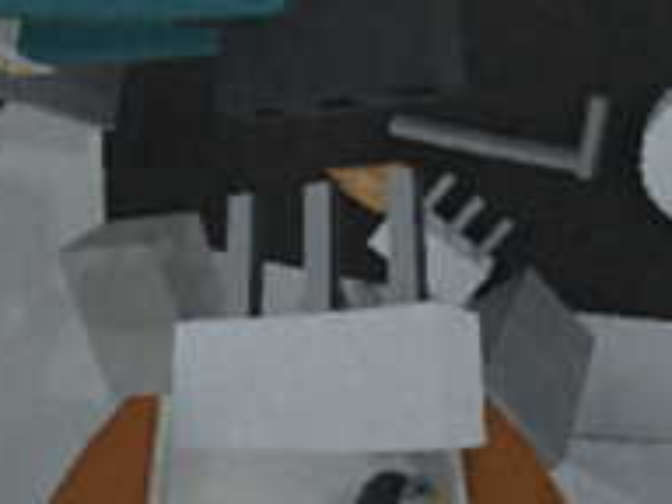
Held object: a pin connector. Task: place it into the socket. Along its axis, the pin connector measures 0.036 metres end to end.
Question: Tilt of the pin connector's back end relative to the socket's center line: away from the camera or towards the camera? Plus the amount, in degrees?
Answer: 8.4° towards
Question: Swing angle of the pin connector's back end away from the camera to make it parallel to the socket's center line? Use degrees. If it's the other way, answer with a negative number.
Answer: 8.4
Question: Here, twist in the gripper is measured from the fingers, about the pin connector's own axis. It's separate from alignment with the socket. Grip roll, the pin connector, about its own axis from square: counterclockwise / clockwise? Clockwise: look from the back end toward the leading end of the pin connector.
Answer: Counterclockwise
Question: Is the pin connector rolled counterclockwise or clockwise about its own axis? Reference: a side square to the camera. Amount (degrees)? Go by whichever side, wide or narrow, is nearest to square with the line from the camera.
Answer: 28.8° counterclockwise
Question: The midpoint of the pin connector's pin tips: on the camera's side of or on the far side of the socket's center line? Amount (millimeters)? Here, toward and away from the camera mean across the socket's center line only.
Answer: Hard to tell from this view: probably between 6.0 mm to the camera's side and 4.0 mm to the far side. I'd look again from closer, or from another side.
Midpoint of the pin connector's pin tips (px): (322,187)
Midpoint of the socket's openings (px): (336,105)
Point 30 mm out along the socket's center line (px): (338,316)
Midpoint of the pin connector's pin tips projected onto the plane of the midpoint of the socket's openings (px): (322,100)
